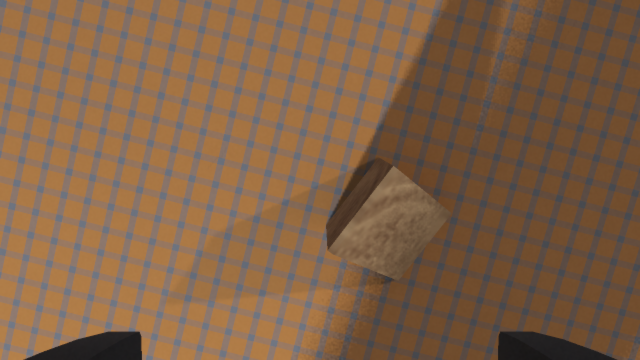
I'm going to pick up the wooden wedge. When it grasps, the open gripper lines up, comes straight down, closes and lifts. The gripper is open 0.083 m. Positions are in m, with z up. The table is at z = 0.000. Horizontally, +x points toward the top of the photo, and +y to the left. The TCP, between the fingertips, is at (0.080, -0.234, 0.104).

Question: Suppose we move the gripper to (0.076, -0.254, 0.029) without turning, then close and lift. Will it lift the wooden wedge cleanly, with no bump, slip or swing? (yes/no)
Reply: no

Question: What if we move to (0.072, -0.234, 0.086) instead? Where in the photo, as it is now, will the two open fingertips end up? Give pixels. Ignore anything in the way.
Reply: (164, 355) and (475, 354)
